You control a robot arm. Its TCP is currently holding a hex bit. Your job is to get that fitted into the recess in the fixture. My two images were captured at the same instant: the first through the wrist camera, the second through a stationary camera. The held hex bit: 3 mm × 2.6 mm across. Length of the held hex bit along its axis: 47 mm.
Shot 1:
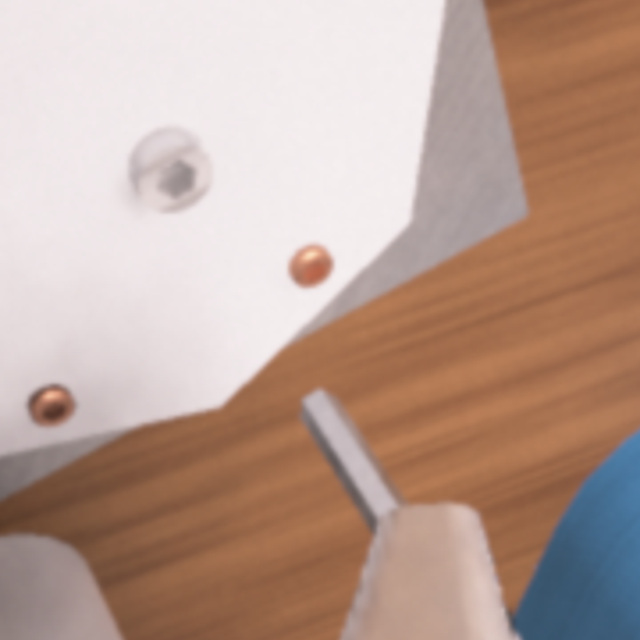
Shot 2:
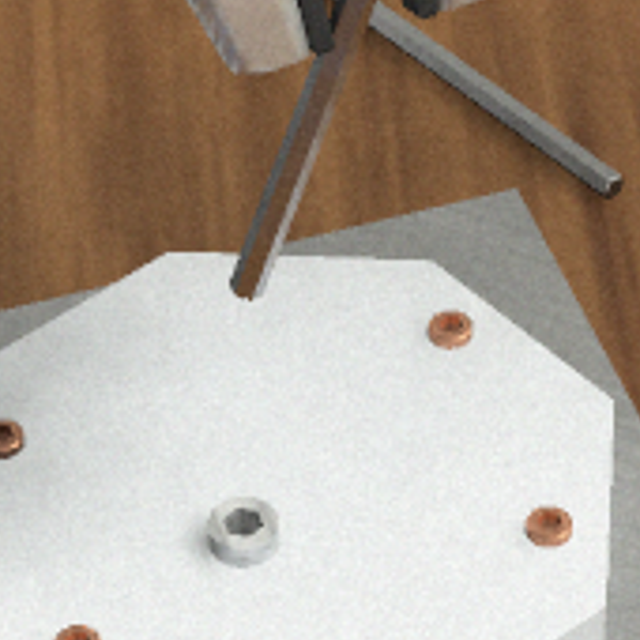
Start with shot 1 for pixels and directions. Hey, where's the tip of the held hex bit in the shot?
(318, 407)
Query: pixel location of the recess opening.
(176, 180)
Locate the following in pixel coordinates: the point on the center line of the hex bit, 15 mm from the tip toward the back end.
(382, 506)
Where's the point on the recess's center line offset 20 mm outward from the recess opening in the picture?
(273, 343)
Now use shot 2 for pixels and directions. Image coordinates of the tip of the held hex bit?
(245, 291)
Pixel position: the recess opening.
(243, 522)
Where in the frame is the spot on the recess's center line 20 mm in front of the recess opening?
(233, 363)
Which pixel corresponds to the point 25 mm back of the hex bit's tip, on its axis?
(336, 51)
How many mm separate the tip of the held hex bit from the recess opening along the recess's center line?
28.5 mm
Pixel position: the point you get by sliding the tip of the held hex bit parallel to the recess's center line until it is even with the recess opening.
(257, 521)
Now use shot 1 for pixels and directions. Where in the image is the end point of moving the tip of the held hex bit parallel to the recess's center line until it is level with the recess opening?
(175, 166)
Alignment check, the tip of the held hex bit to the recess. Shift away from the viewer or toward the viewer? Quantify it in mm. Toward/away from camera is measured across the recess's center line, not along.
Away, 1.2 mm
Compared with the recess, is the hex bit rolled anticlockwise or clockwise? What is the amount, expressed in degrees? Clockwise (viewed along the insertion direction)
Anticlockwise, 1°
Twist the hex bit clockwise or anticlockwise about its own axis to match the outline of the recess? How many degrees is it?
Clockwise, 1°
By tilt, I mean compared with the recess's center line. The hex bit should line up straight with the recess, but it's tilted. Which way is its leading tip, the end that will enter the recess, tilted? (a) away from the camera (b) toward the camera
a
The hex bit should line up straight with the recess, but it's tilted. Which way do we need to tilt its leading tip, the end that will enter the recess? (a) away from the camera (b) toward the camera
b
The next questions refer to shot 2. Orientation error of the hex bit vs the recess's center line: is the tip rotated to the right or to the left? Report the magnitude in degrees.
Left, 20°
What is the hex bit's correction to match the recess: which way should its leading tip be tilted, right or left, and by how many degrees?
Right, 20 degrees
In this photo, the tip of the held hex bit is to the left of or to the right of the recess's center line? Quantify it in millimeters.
Right, 1.3 mm
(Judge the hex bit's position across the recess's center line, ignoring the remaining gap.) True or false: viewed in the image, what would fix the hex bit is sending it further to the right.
False
